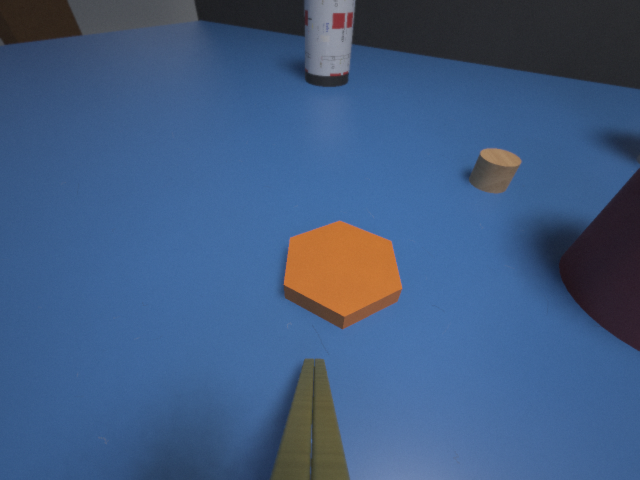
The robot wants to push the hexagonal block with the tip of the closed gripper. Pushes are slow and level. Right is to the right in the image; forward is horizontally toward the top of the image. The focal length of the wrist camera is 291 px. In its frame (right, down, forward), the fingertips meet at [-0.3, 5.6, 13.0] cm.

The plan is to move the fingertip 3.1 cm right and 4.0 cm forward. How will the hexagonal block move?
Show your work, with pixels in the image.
The push goes from [314, 364] to [371, 291].
In the image, it goes mostly up.
The center of mass is at [341, 268].
The push's line passes right of the center of mass.
Pushing up, right of the center of mass, turns it counterclockwise.
Answer: It slides, and turns counterclockwise by about 25° (seen from above).

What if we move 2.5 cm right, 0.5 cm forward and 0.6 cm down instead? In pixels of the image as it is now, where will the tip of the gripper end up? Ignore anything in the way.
[367, 359]

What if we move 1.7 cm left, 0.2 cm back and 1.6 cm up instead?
[272, 351]
